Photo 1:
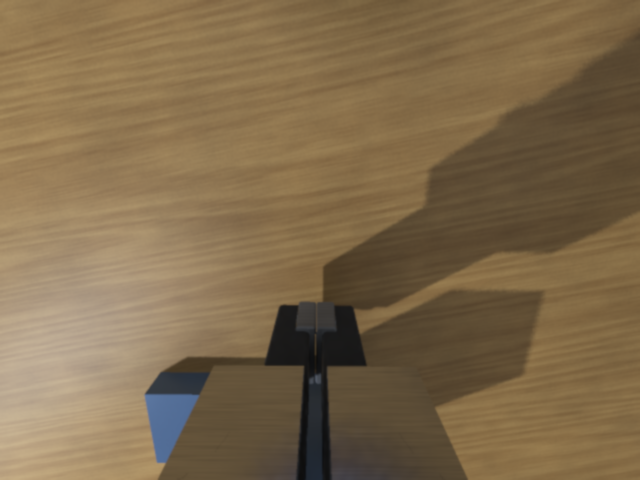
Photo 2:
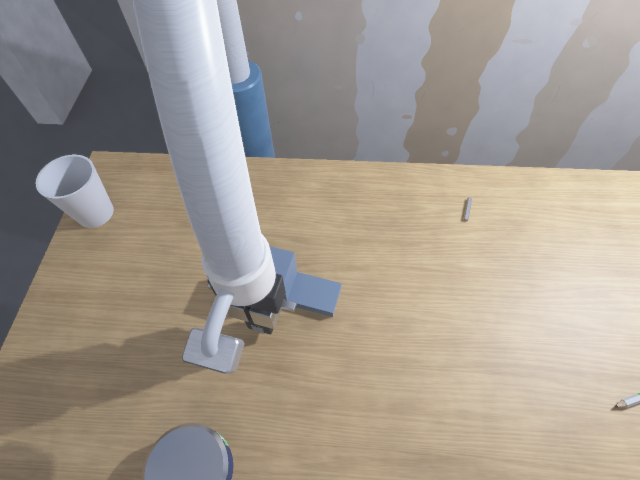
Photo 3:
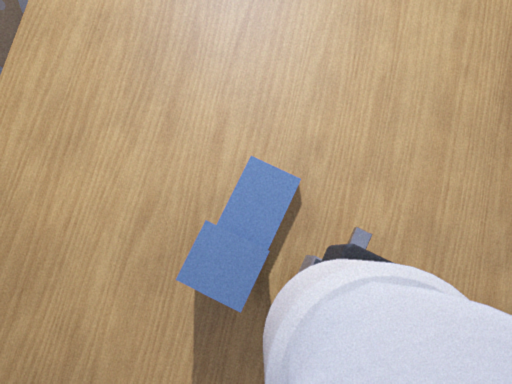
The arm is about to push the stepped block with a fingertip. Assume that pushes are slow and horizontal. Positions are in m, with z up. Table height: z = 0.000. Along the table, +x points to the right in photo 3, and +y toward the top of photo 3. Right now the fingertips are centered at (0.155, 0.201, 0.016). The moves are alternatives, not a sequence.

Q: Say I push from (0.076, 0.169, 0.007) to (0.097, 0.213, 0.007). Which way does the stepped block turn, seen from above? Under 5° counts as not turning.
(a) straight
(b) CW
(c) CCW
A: a

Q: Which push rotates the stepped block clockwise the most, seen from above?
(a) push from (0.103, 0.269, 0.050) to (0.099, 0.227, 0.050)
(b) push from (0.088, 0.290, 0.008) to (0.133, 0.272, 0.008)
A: (b)

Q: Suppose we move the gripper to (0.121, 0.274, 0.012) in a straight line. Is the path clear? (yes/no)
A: no

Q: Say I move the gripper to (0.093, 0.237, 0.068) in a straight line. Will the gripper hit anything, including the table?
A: Yes.

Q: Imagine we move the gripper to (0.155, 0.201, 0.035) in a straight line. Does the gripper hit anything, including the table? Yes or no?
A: No

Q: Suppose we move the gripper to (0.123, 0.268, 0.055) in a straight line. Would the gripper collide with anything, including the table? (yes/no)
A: yes

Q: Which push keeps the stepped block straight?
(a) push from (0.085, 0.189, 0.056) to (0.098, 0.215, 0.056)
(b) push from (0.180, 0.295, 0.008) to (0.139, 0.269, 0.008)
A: (a)
